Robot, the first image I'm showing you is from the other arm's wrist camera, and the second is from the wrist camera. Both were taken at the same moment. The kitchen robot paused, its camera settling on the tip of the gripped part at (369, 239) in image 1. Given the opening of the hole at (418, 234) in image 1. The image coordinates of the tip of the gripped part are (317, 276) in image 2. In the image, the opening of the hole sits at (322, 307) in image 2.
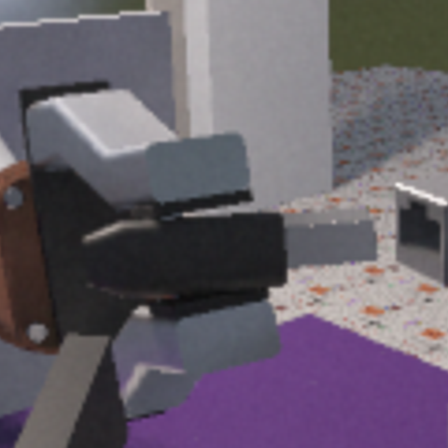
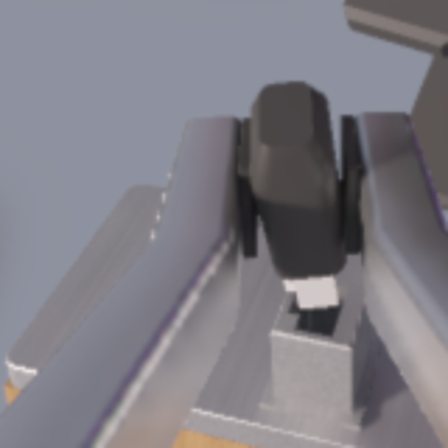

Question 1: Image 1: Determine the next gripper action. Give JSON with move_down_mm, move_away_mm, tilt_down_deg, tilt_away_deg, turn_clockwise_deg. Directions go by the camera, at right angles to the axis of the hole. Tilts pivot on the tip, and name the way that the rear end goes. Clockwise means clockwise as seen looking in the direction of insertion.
{"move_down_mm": 0.9, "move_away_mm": -1.3, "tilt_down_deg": 7, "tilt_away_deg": -17, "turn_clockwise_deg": 17}
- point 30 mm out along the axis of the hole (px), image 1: (258, 268)
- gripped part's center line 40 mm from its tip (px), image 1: (126, 258)
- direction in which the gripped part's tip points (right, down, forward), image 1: [0.97, -0.05, 0.22]
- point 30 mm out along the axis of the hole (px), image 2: (320, 174)
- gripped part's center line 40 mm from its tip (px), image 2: (290, 138)
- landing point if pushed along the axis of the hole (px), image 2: (318, 313)
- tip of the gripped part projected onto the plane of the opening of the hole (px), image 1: (413, 230)
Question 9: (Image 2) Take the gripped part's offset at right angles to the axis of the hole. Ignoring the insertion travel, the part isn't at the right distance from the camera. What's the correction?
Move it farther from the camera.
